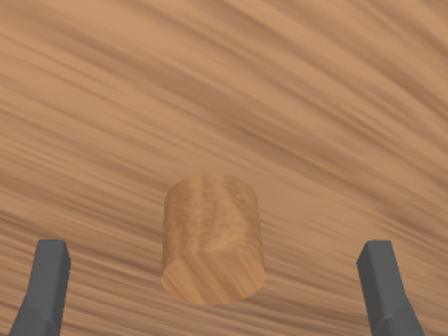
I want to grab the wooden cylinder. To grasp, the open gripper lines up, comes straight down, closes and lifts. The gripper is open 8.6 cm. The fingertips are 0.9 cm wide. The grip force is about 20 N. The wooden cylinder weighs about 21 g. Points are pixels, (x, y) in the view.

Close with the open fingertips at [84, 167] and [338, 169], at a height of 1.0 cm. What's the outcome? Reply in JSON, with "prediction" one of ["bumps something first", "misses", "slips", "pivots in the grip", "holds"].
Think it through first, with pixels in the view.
Way in: clear.
Between the pads: nothing. They close 0.8 cm to the side of it.
Answer: {"prediction": "misses"}
